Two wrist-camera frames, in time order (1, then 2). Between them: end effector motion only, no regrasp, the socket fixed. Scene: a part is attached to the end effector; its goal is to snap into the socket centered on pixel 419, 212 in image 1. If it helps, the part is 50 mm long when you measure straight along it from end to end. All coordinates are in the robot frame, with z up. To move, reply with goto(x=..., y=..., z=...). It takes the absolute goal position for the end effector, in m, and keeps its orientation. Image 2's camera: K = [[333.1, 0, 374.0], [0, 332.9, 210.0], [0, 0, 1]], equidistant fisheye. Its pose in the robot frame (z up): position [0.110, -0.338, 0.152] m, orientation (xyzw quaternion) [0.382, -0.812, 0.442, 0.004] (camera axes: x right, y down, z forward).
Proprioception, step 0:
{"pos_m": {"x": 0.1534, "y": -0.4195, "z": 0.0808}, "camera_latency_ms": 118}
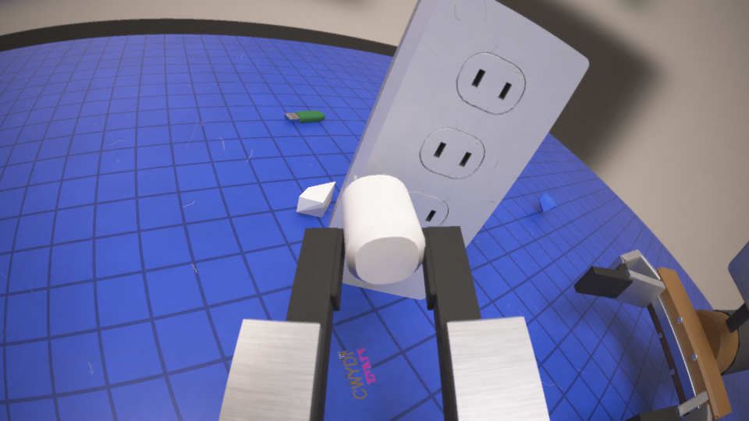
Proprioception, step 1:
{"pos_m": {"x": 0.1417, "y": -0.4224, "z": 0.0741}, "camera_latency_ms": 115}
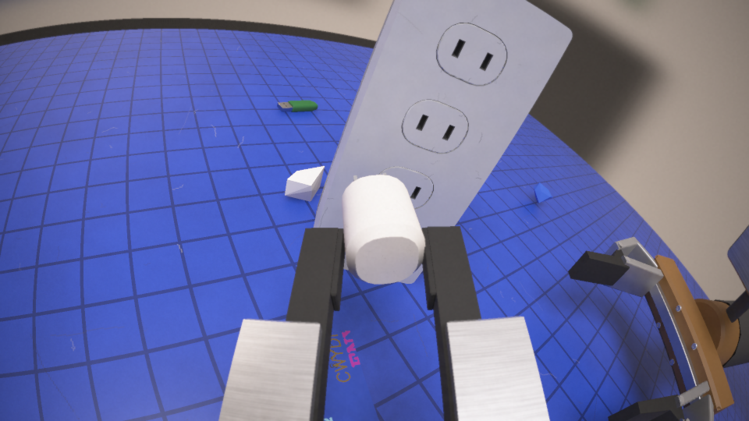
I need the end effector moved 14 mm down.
goto(x=0.1417, y=-0.4224, z=0.0601)
